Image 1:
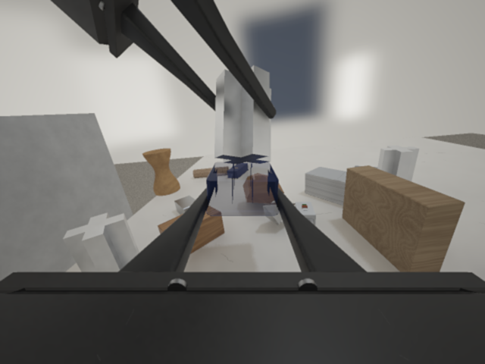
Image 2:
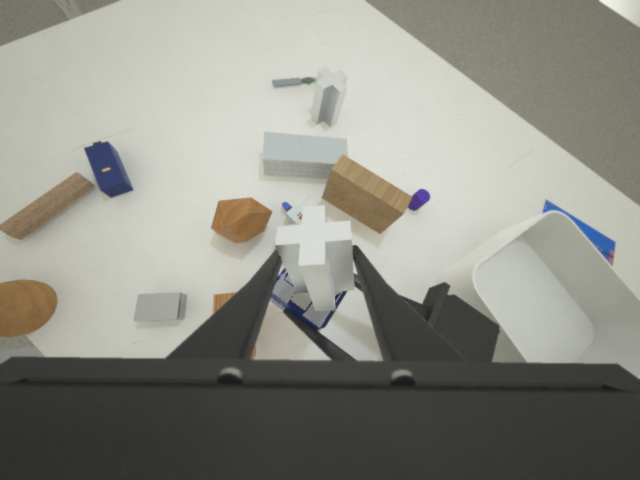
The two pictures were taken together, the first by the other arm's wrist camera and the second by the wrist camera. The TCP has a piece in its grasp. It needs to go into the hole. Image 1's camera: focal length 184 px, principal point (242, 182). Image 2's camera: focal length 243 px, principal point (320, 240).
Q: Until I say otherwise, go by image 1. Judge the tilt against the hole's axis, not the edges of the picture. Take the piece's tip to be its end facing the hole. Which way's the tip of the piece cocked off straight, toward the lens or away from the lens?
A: Toward

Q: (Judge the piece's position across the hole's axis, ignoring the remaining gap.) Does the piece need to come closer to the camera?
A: No.
